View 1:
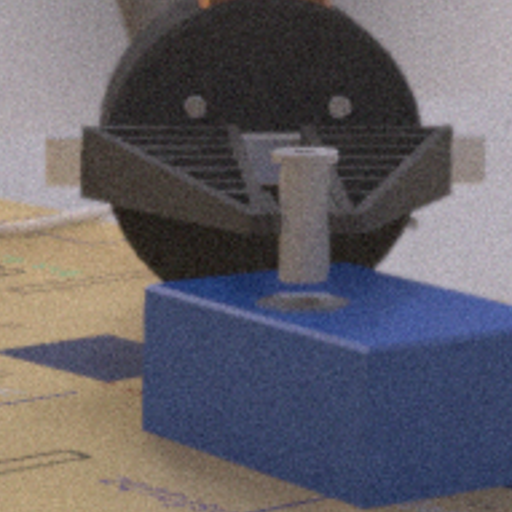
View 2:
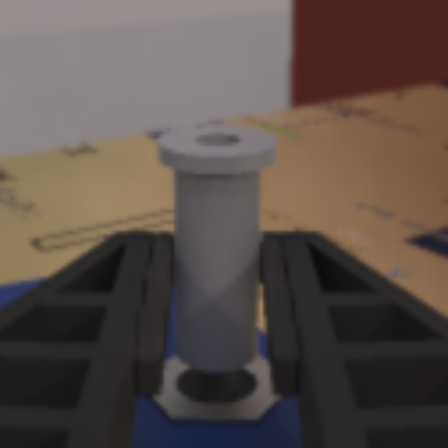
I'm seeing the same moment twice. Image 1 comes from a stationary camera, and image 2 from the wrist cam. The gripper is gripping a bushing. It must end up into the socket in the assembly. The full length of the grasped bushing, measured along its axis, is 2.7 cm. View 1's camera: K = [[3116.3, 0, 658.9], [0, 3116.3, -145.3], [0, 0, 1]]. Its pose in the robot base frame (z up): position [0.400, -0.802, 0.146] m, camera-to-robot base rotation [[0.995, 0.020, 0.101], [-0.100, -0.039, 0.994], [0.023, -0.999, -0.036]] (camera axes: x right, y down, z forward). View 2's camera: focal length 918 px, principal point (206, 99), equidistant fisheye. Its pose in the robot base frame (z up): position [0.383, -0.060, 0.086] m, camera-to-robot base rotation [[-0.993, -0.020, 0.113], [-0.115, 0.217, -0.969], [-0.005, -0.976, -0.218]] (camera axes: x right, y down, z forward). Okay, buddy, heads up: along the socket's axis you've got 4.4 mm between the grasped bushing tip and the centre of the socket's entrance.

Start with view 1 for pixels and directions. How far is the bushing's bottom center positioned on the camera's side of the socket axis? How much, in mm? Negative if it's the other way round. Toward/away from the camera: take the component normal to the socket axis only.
0
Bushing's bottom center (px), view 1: (303, 279)
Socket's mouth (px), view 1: (303, 300)
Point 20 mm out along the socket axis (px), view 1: (304, 204)
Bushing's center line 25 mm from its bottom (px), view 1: (305, 158)
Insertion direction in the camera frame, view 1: [-0.02, 1.00, 0.04]
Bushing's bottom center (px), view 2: (216, 351)
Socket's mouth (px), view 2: (216, 382)
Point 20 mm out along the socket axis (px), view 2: (216, 231)
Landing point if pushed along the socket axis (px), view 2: (216, 382)
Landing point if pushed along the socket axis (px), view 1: (303, 300)
